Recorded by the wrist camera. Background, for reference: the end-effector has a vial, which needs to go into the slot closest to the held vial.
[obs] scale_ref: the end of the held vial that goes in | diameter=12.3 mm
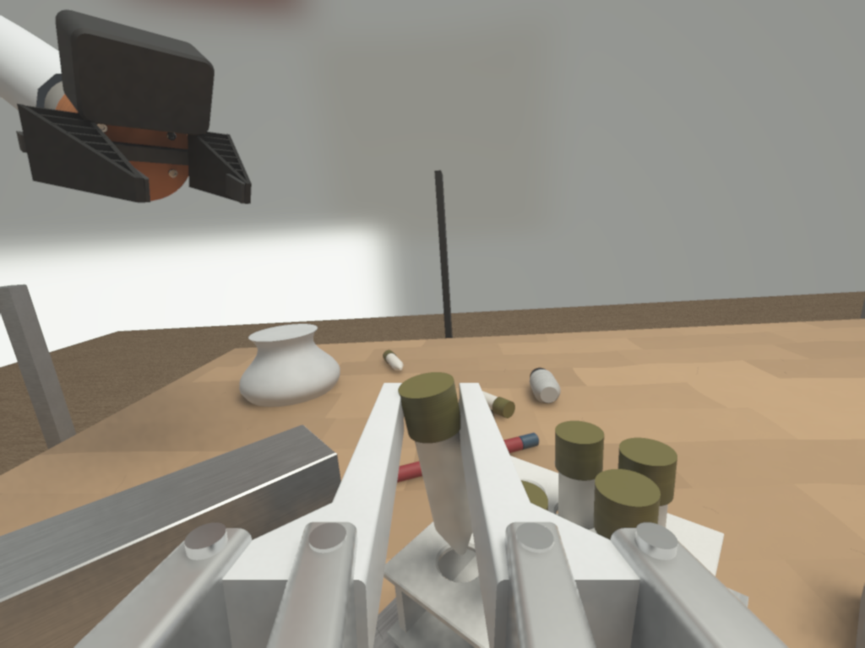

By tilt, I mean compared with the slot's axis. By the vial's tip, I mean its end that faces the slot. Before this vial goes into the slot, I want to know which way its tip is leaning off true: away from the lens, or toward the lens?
Away from the lens
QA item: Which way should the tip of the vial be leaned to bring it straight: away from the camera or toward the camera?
The tip should be leaned 2.5° toward the camera.
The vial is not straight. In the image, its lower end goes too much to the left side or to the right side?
right
